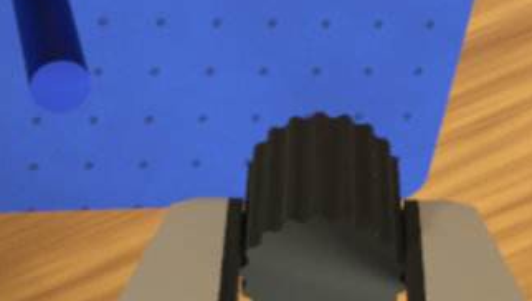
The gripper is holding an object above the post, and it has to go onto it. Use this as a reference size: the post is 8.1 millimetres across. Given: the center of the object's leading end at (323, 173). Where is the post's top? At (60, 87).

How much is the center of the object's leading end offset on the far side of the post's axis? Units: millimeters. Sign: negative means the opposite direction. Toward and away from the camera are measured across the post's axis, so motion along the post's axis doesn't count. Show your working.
Leading end at (323, 173), post at (60, 87)
Gap along the axis ≈ 24.6 mm
Pushed straight on, it lands at (273, 68)
Its miss has a component of 52.1 px away from the camera
Scale that way ≈ 6.18 px/mm
Offset = 52.1 / 6.18 = 8.4 mm
Answer: 8.4
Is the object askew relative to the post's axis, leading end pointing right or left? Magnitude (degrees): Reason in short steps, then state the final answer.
Leading end at (323, 173)
10 mm back along its center line: (322, 226)
If it were straight, that would be at (346, 223)
The difference has a component of 23.5 px left
At about 8.54 px/mm, that's 23.5 / 8.54 = 2.8 mm
Its rear end leans asin(2.8 / 10) = 16° that way, so its leading end points right
Answer: Right, 16°
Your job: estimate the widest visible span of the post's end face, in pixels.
61 px
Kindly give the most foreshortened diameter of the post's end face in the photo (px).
51 px
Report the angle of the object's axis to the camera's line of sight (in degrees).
38°
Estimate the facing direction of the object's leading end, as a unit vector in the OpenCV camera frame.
[0.04, -0.60, 0.80]
